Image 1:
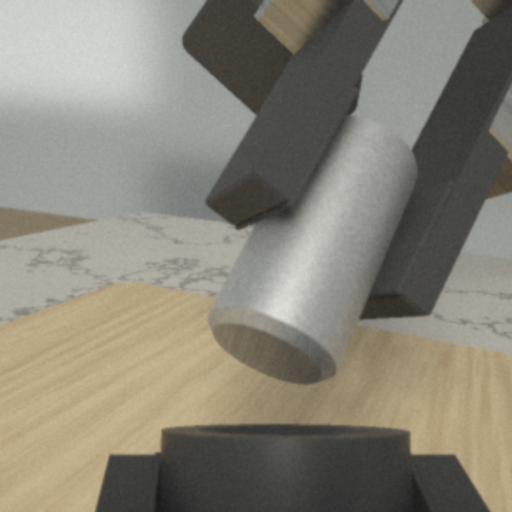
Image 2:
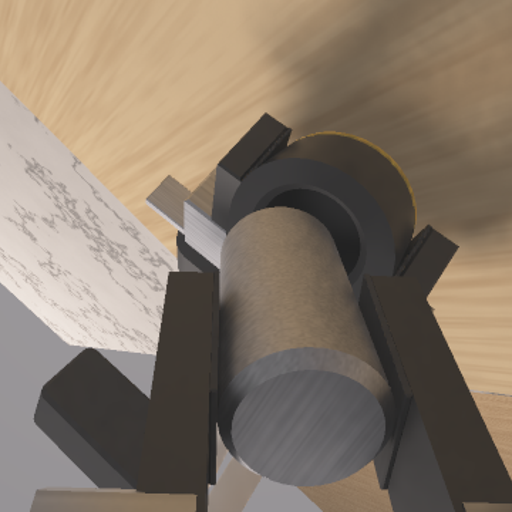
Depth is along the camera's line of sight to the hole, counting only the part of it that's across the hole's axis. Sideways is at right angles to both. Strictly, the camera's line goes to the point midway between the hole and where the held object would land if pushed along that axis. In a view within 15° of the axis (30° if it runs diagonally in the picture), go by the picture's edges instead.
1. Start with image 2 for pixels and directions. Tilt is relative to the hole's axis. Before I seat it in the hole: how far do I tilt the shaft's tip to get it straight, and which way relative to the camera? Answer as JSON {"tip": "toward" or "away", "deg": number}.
{"tip": "toward", "deg": 17}
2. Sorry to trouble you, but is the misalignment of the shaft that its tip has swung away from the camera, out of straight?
Yes
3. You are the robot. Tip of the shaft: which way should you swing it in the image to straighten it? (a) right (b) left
a
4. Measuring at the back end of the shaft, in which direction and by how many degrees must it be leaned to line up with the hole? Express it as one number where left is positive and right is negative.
+24°
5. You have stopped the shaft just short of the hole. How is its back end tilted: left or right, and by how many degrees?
Right, 24°
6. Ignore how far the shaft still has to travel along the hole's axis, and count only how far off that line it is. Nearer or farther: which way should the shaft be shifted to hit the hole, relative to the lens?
Farther
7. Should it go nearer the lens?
No
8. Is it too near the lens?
Yes
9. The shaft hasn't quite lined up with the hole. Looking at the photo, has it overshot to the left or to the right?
It has overshot to the left.
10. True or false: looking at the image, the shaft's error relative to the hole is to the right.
False
